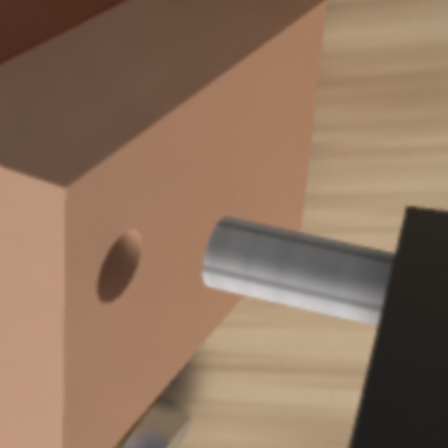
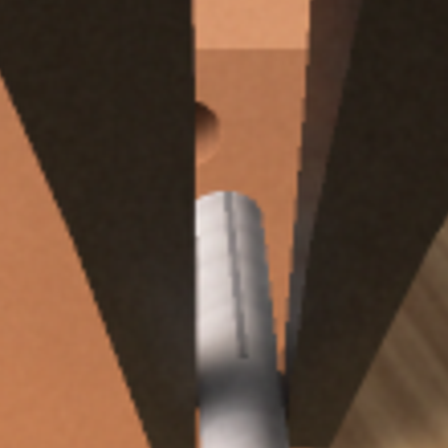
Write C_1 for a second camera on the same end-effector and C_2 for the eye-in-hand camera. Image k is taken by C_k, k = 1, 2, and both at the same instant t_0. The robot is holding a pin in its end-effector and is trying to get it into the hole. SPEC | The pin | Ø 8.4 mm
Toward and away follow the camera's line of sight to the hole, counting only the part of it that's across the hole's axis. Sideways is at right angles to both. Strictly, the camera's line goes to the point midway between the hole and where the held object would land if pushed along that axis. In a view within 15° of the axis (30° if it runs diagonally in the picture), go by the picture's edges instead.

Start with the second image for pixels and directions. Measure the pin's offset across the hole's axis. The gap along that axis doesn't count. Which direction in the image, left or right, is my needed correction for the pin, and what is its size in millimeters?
Left, 4.5 mm
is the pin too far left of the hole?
no
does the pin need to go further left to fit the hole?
yes
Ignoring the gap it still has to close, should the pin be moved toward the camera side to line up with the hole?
Yes
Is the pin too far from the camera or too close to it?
Too far from the camera, by 3.1 mm.
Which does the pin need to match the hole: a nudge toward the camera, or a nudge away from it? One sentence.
It needs a nudge toward the camera.
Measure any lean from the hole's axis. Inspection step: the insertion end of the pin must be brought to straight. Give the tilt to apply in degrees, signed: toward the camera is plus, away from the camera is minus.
-5°
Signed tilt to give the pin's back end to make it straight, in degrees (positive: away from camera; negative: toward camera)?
-5°
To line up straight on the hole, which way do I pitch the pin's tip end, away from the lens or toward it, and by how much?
Away from the lens, 5°
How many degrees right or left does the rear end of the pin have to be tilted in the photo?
3° left.
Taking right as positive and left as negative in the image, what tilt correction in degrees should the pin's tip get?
3°
